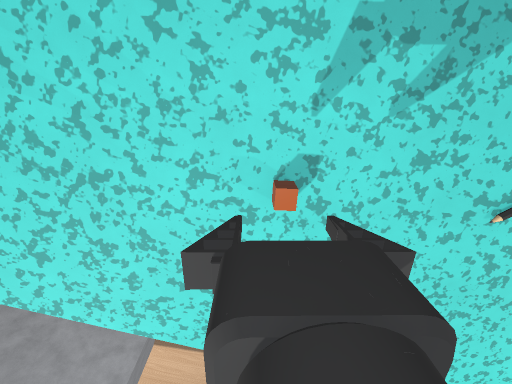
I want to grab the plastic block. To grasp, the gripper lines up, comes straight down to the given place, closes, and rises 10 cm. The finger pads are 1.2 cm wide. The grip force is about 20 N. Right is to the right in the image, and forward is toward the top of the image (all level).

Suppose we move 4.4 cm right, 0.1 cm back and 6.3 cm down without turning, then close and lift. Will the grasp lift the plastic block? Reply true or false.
false
